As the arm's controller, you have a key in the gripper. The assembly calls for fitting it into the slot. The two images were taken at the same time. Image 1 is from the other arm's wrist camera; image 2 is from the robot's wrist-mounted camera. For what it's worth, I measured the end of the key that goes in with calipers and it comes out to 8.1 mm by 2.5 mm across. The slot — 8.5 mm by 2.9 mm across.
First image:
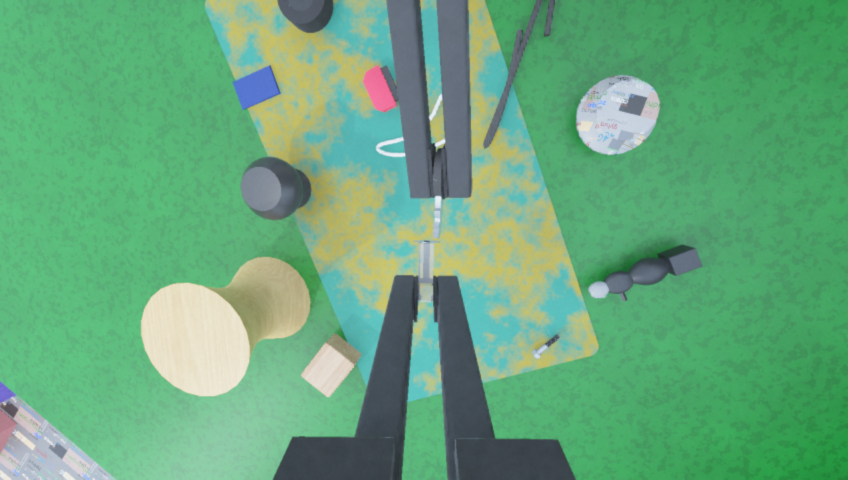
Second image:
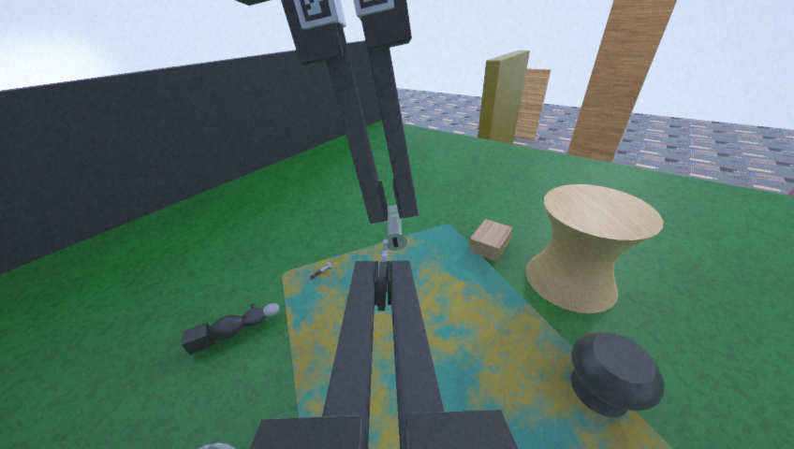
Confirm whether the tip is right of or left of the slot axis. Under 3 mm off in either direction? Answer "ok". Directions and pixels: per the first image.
right
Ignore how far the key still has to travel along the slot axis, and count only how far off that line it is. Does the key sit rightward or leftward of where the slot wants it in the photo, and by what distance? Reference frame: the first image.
Rightward, 5 mm
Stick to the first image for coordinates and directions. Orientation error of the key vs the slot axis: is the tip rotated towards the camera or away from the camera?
towards
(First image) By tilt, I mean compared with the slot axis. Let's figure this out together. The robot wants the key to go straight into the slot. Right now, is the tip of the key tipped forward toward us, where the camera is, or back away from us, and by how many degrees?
Forward toward us, 6 degrees.
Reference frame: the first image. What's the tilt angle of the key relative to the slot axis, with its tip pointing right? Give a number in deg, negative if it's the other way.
-4
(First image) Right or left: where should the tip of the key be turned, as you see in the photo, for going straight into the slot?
right
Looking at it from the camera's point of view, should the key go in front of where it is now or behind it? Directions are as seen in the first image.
behind
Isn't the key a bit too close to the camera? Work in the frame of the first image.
Yes
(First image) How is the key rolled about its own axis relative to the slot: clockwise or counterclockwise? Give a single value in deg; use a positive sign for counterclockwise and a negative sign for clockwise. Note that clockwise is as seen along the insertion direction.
-10
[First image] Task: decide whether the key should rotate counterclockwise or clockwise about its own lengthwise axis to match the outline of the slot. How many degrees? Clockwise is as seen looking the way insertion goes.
counterclockwise, 10°
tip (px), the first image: (436, 238)
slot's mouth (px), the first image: (426, 241)
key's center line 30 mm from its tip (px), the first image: (441, 175)
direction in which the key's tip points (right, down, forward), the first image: [-0.09, 1.00, -0.02]
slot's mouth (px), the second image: (395, 242)
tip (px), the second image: (385, 239)
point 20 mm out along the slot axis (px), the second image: (396, 268)
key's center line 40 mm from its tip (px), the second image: (381, 302)
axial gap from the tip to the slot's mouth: 2 mm
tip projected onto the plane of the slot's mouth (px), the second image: (385, 236)
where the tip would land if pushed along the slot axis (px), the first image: (436, 242)
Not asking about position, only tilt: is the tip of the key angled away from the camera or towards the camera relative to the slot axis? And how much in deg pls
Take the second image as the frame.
towards, 7°
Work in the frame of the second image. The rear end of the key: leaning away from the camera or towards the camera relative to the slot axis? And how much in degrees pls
away, 7°
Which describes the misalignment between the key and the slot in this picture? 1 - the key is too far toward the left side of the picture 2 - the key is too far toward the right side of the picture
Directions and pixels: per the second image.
1
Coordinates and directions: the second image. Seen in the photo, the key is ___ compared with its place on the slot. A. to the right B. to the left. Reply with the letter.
B
